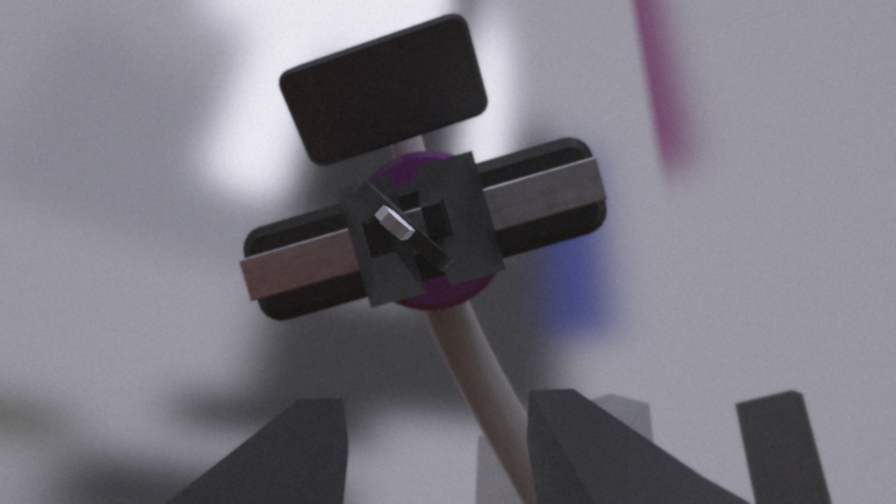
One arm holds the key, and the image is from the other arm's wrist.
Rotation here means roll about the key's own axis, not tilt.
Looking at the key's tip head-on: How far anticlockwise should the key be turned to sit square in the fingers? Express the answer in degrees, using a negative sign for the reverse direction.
-31

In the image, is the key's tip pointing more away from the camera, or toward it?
Toward

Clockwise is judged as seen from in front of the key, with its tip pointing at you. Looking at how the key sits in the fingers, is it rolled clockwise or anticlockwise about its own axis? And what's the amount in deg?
Anticlockwise, 31°
